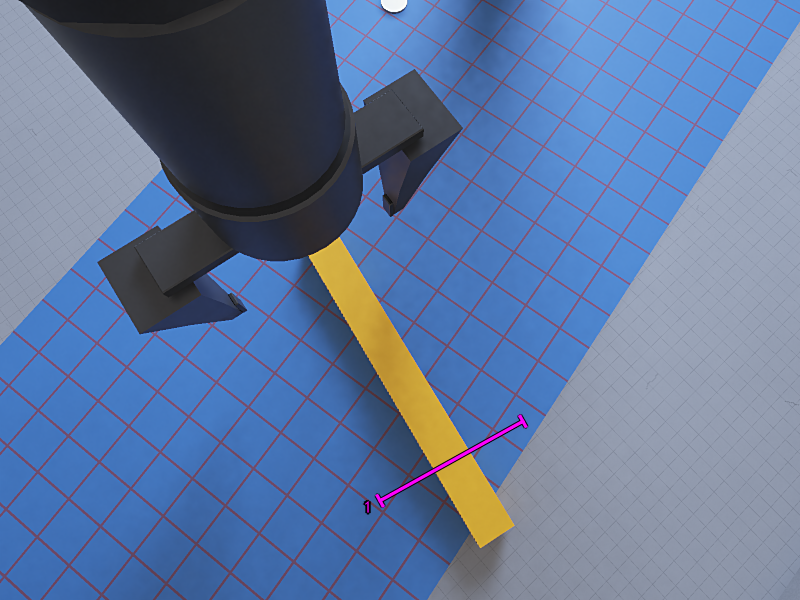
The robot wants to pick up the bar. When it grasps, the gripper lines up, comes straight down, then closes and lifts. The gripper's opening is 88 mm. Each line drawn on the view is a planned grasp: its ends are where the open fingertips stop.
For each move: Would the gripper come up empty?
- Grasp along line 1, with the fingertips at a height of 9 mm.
No.
